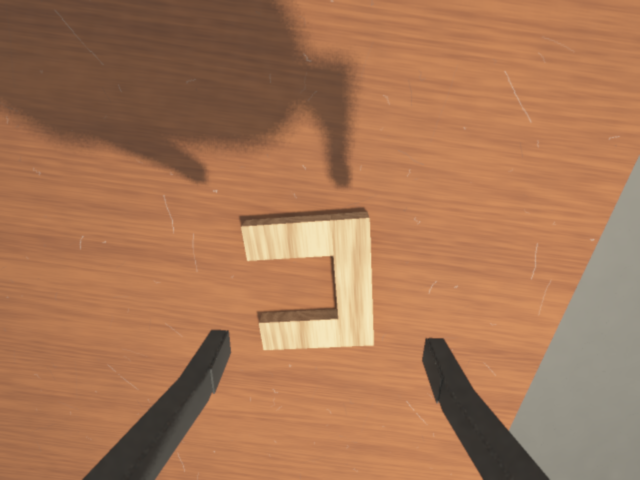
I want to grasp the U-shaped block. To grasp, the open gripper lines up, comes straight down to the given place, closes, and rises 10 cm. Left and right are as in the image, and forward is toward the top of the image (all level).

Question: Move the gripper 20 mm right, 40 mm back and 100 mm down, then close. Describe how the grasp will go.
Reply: The fingers miss it, and close on air.

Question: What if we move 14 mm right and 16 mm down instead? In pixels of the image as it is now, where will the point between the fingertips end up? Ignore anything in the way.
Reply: (362, 317)

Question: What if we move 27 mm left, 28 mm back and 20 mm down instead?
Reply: (262, 365)
